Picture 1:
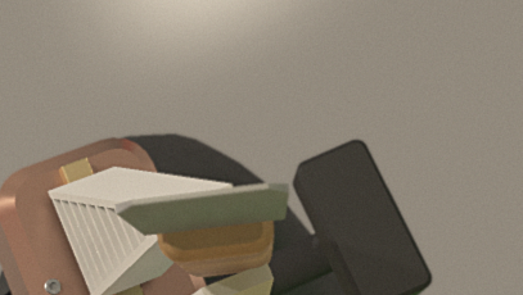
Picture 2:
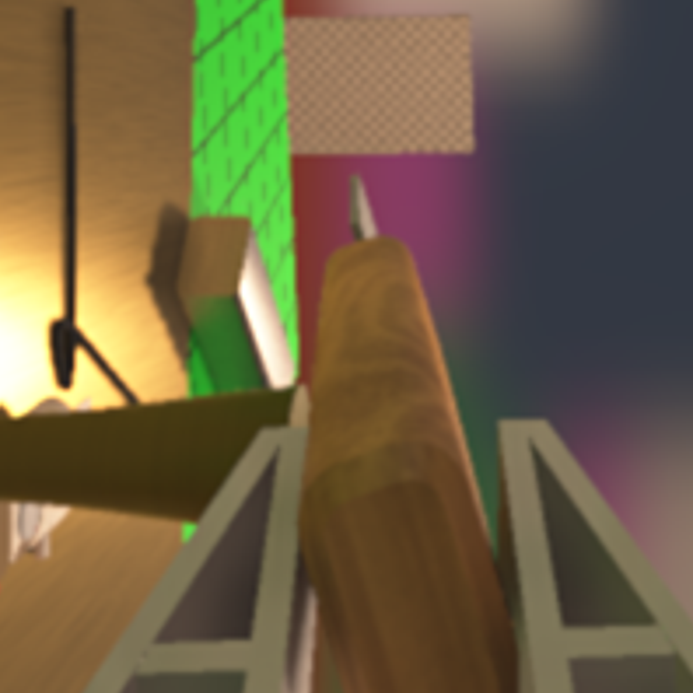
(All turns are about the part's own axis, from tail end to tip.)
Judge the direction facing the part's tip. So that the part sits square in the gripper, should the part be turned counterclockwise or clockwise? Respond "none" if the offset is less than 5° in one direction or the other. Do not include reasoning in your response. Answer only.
Counterclockwise

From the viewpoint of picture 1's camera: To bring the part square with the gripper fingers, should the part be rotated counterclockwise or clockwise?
Counterclockwise

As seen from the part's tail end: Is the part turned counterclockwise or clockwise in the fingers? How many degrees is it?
Counterclockwise, 16°
